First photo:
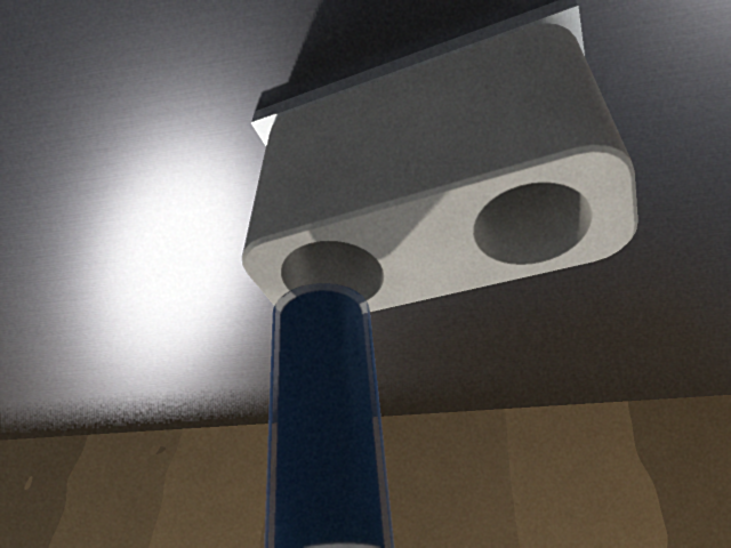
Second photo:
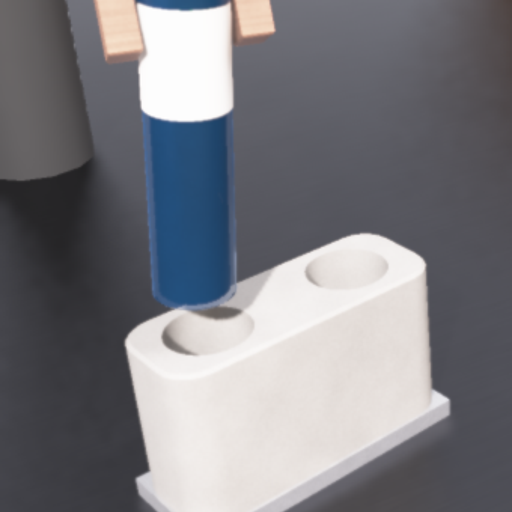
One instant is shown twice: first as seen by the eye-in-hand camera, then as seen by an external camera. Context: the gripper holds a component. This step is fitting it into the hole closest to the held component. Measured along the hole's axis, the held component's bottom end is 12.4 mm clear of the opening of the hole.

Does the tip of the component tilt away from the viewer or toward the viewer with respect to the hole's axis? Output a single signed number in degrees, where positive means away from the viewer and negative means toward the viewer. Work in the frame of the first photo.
1
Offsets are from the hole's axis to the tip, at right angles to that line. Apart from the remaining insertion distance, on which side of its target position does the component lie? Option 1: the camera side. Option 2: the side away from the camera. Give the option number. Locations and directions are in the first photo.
1
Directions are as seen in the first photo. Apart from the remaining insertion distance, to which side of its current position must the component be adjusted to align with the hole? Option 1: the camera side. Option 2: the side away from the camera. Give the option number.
2
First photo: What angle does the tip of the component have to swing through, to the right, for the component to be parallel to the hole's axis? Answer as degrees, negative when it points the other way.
6
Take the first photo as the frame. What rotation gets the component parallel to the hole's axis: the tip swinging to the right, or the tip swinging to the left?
right
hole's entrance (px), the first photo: [332, 276]
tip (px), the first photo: [321, 311]
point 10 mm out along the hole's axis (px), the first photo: [330, 307]
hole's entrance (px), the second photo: [208, 330]
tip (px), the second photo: [195, 292]
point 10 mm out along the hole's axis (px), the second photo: [203, 300]
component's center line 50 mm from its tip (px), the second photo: [188, 129]
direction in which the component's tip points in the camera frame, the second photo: [-0.07, 0.90, 0.42]
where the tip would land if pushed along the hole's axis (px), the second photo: [200, 329]
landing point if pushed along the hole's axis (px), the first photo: [324, 272]
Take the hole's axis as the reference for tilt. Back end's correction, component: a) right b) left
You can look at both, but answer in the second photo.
b
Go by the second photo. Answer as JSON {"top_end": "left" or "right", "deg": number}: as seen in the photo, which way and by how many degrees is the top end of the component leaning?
{"top_end": "right", "deg": 6}
